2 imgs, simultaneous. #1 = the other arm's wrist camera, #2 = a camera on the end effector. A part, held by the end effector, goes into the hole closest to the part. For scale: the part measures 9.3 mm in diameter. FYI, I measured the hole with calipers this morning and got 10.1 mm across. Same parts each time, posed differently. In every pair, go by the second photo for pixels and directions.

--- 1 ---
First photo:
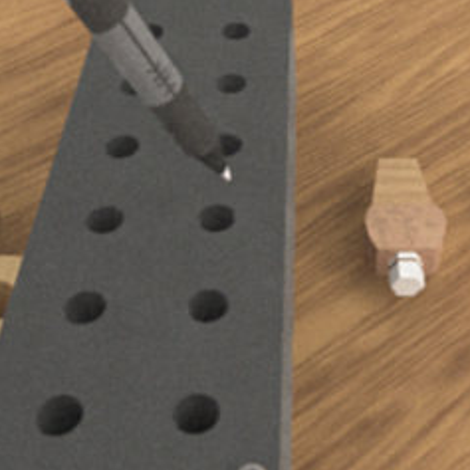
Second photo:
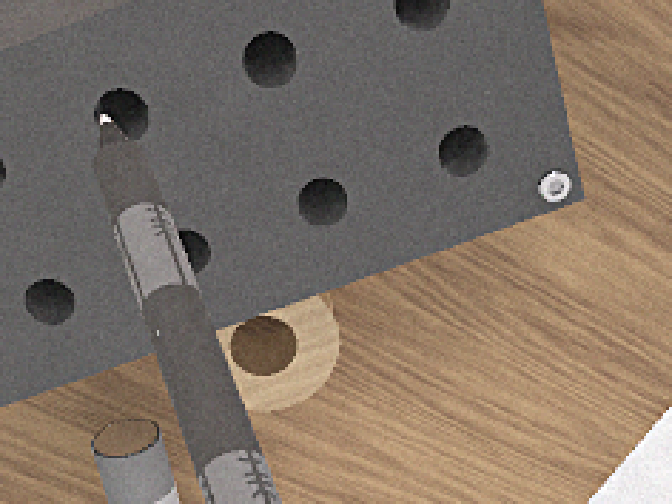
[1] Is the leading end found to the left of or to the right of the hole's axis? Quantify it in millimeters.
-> left, 3.2 mm
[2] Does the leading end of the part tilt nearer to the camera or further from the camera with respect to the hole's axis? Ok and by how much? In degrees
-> nearer, 14 degrees
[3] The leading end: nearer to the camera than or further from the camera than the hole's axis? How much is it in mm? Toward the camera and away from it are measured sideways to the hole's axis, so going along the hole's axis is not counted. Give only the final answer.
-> nearer, 3.3 mm
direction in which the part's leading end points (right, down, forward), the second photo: [-0.33, -0.76, 0.56]

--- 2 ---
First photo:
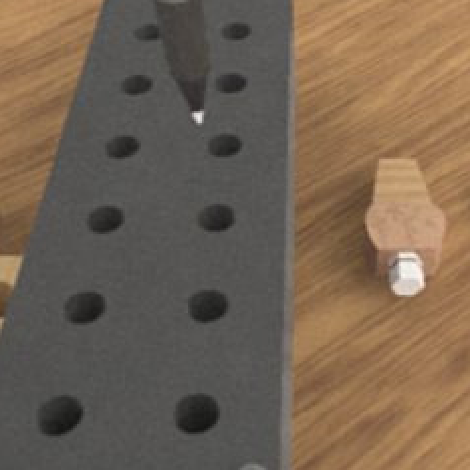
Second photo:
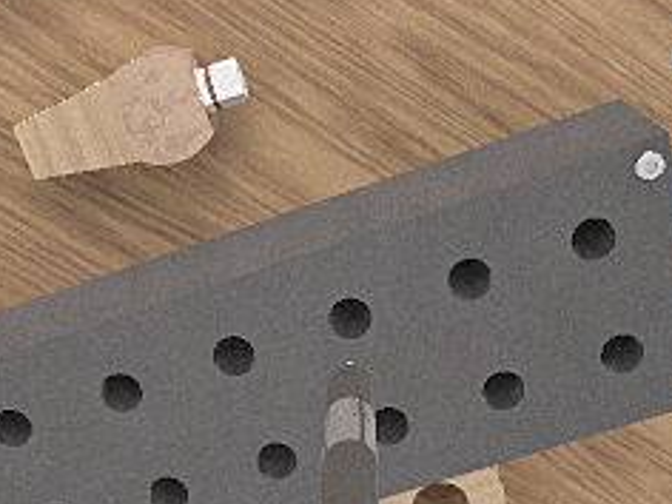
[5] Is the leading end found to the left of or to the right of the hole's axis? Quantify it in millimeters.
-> 0.0 mm
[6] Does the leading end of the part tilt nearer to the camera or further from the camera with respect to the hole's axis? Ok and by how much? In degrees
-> 0 degrees
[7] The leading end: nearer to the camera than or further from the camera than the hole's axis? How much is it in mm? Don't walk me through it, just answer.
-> 0.0 mm
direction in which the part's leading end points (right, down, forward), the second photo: [0.00, -0.44, 0.90]

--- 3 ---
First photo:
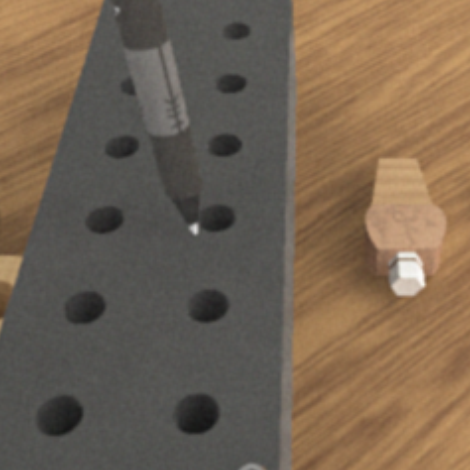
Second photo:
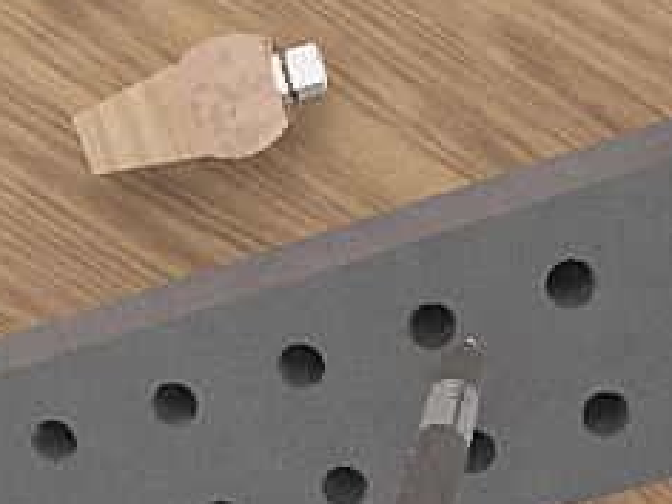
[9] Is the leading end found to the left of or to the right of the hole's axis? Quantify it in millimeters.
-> right, 7.4 mm
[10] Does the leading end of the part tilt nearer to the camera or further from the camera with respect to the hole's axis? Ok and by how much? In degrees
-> nearer, 6 degrees
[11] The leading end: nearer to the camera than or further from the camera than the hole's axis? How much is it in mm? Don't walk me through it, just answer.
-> further, 3.0 mm
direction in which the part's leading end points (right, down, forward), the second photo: [0.19, -0.48, 0.86]
